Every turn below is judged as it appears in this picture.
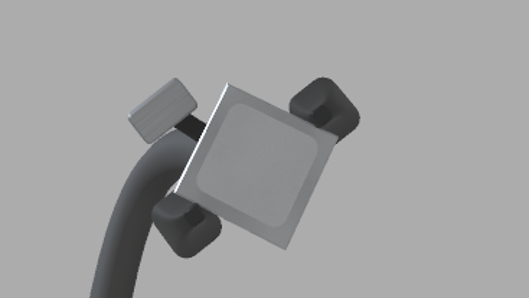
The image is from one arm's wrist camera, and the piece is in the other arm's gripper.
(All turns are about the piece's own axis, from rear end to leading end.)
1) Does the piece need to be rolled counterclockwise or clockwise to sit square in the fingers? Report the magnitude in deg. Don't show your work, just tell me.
clockwise, 25.8°
